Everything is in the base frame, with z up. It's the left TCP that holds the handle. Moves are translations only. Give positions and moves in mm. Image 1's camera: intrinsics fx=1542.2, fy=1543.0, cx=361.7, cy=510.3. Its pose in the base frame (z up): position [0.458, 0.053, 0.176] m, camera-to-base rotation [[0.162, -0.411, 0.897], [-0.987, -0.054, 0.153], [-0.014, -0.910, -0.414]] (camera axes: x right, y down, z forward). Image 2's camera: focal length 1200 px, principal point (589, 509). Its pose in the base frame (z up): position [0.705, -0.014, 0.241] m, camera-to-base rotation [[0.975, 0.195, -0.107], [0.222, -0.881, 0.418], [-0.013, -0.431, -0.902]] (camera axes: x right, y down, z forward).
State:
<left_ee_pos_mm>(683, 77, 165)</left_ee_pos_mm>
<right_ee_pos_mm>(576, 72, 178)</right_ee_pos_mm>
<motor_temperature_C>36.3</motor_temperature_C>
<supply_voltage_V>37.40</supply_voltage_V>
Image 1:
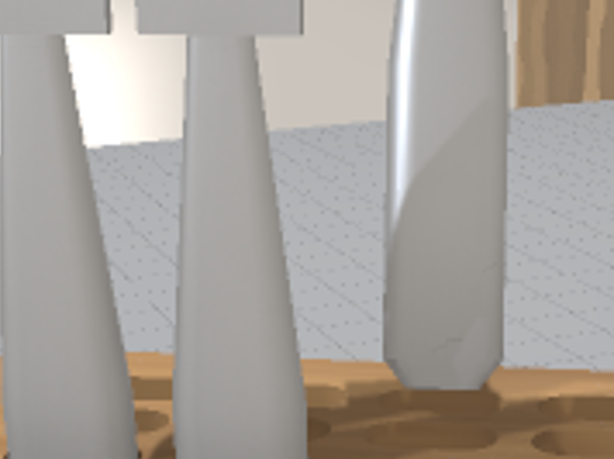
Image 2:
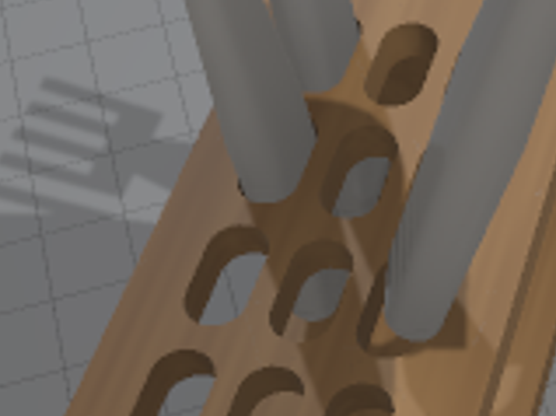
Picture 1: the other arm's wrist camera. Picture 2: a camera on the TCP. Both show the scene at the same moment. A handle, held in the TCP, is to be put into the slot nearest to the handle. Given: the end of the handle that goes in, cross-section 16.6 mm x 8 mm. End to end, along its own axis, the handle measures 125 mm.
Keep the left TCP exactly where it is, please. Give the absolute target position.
(683, 77, 165)

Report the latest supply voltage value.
37.40 V
